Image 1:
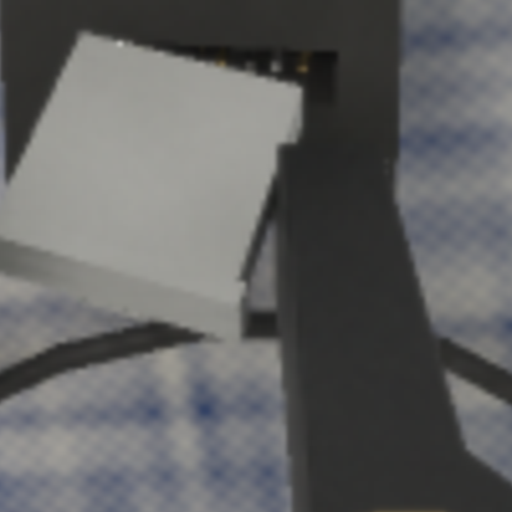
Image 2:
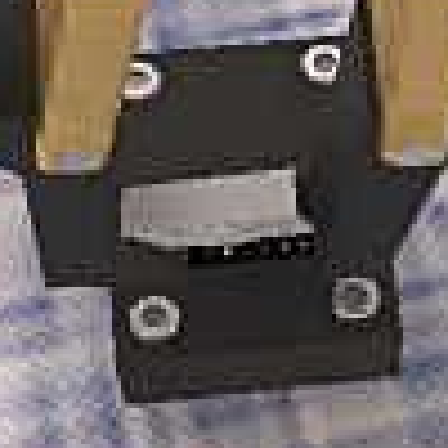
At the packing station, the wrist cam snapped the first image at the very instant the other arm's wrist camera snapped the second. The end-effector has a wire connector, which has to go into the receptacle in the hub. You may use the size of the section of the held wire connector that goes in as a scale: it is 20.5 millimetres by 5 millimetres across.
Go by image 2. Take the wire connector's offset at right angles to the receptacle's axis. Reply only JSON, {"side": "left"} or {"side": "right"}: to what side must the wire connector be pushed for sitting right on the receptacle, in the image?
{"side": "right"}
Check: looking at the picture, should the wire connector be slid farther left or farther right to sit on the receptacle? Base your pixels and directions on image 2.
Farther right
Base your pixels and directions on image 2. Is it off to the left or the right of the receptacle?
left
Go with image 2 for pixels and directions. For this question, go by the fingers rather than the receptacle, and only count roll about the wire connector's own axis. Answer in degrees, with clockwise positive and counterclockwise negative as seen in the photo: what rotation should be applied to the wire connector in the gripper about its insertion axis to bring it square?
+3°
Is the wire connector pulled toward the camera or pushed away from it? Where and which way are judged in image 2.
pushed
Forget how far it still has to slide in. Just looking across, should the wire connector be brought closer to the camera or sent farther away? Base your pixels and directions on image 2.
closer
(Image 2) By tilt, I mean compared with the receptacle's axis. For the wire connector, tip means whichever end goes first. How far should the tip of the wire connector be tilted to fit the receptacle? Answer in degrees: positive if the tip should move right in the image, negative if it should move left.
-12°
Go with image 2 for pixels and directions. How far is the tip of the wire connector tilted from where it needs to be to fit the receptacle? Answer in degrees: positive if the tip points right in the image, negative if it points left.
+12°
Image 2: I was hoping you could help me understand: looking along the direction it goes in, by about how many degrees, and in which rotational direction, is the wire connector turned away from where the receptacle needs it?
3° clockwise
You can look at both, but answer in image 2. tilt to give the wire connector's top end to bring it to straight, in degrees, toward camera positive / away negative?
-22°
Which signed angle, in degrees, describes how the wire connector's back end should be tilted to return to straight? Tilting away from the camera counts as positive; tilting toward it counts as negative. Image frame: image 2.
+22°
